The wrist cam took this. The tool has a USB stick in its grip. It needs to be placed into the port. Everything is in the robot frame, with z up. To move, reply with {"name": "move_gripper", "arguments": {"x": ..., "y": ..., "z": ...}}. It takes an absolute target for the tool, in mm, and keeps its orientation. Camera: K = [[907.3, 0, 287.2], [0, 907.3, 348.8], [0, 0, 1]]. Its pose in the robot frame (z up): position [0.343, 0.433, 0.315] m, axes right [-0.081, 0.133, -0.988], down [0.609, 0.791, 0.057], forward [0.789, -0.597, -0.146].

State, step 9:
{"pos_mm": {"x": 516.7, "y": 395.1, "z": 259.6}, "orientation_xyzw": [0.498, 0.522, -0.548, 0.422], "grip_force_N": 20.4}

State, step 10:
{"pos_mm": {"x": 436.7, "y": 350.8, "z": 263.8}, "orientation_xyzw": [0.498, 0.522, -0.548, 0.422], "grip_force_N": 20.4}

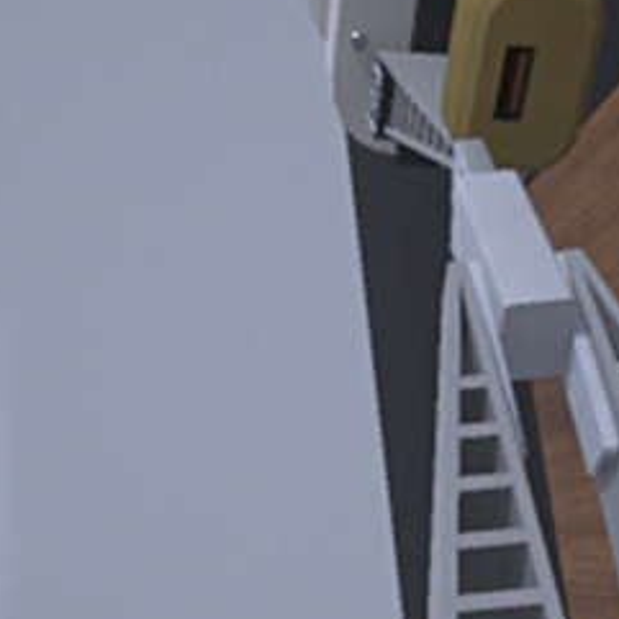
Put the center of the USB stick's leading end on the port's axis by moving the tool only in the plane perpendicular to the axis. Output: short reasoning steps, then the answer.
Now at {"x": 436.7, "y": 350.8, "z": 263.8}
Move by {"x": -13.2, "y": -4.0, "z": -6.5}
x: 436.7 - 13.2 = 423.5
y: 350.8 - 4.0 = 346.8
z: 263.8 - 6.5 = 257.3
Final answer: {"name": "move_gripper", "arguments": {"x": 423.5, "y": 346.8, "z": 257.3}}
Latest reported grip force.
20.4 N
